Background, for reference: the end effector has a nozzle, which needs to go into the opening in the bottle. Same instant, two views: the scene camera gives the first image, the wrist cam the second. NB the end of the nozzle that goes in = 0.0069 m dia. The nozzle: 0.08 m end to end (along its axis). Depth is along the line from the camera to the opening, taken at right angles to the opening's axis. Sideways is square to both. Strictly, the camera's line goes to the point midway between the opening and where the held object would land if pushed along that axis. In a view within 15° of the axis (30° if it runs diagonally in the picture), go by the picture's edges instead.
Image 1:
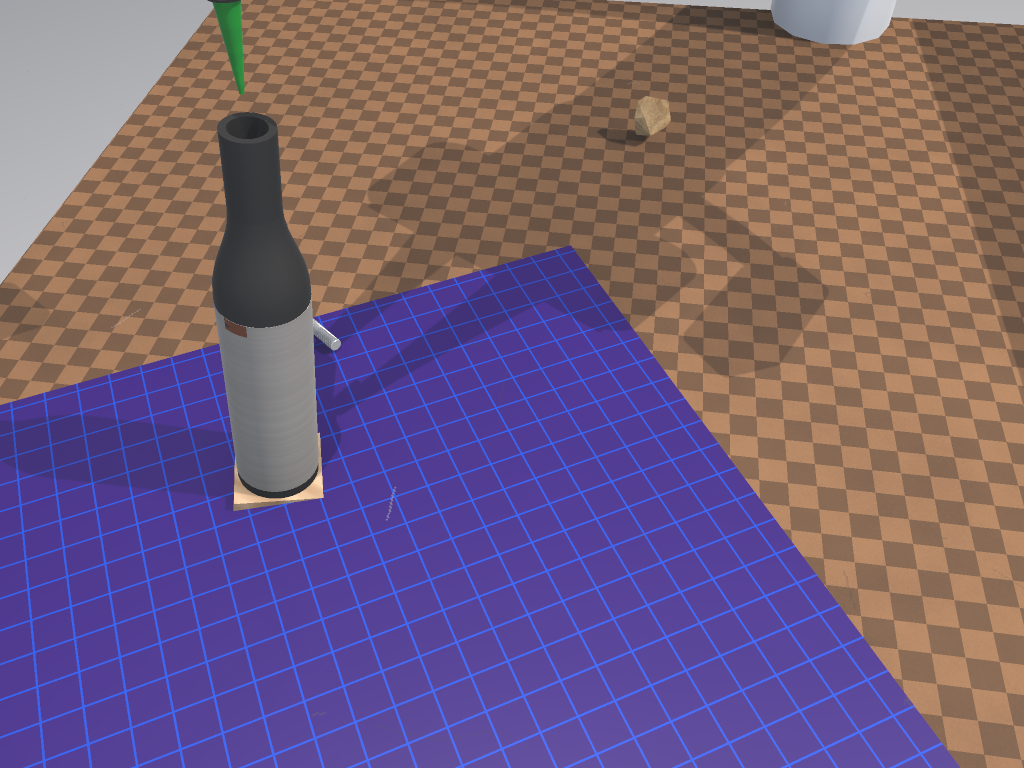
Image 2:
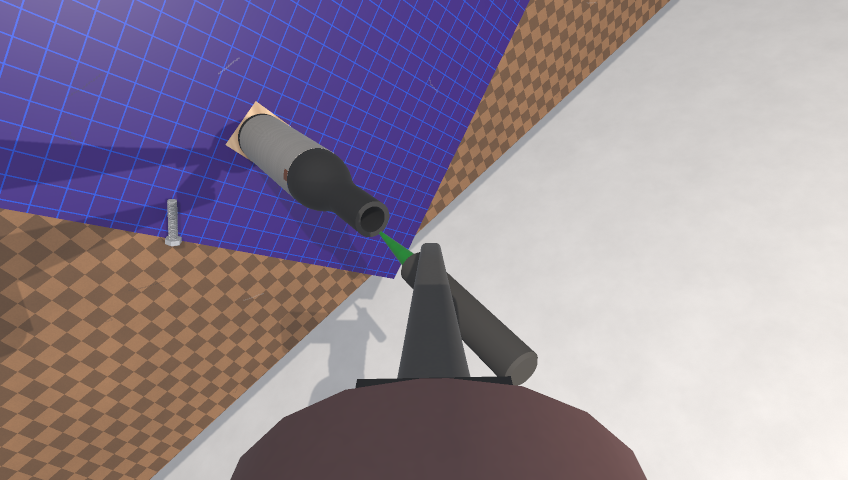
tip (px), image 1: (241, 93)
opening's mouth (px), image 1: (247, 127)
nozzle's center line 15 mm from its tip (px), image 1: (232, 33)
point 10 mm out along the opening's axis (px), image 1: (244, 91)
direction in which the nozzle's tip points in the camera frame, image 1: [-0.03, 0.75, 0.67]
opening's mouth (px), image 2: (372, 219)
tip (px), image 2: (380, 233)
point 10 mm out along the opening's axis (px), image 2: (385, 228)
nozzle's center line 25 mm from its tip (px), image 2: (415, 267)
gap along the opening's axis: 8 mm
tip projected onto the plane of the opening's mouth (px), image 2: (370, 225)
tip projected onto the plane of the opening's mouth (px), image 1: (244, 122)

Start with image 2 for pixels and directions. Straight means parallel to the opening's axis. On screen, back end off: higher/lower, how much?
Lower, 5°

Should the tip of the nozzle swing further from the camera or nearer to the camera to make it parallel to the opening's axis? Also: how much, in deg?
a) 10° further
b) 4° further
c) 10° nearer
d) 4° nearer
b

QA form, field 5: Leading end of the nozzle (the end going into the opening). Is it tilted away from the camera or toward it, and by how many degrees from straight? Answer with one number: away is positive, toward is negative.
-4°
